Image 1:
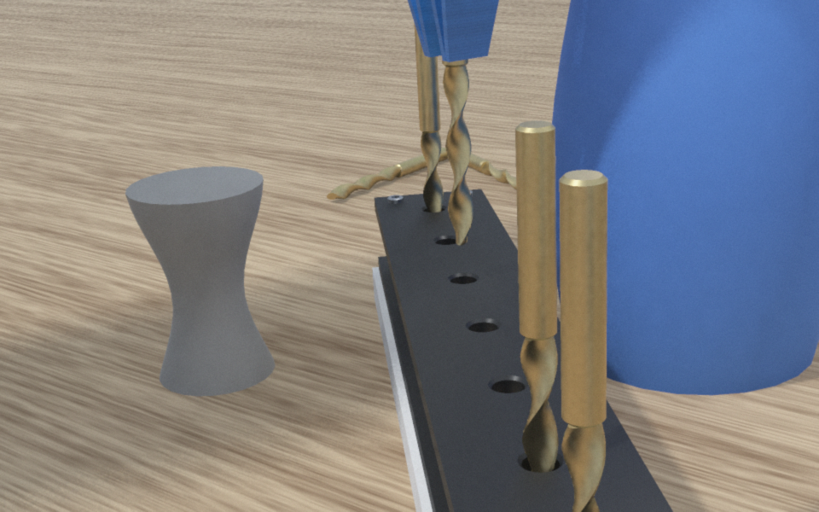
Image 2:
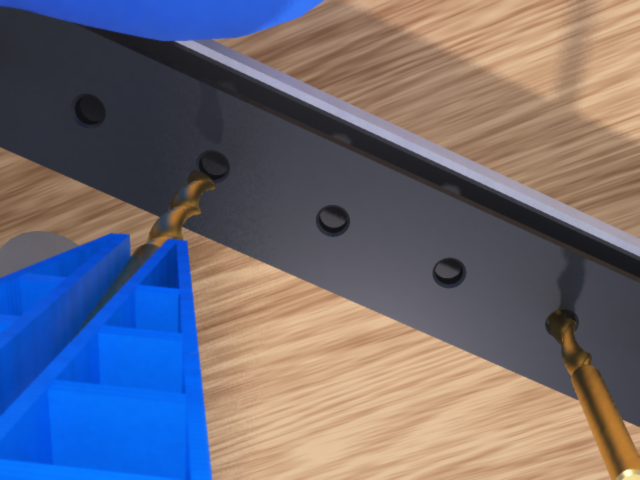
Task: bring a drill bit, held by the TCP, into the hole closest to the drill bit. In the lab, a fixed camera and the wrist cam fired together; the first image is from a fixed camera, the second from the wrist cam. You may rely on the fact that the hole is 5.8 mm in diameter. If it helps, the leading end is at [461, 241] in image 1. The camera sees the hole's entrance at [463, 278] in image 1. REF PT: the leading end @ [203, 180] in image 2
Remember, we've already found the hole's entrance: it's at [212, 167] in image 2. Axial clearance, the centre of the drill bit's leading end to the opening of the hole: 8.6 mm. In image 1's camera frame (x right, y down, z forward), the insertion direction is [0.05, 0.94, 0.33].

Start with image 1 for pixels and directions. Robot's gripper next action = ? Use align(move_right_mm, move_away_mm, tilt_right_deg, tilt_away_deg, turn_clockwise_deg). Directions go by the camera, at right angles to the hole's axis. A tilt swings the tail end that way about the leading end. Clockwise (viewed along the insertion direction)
align(0.0, -0.1, 0, 0, 0)
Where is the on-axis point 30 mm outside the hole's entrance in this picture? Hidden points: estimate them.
[458, 146]
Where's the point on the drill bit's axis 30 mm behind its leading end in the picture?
[456, 105]
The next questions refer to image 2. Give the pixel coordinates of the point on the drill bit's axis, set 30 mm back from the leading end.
[165, 238]
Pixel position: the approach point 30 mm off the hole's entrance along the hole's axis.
[178, 219]
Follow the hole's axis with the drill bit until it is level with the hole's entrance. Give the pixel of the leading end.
[211, 166]
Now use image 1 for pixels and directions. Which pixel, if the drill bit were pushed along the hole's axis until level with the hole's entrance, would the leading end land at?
[463, 278]
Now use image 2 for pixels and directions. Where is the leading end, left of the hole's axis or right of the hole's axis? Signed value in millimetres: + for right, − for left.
-0.1
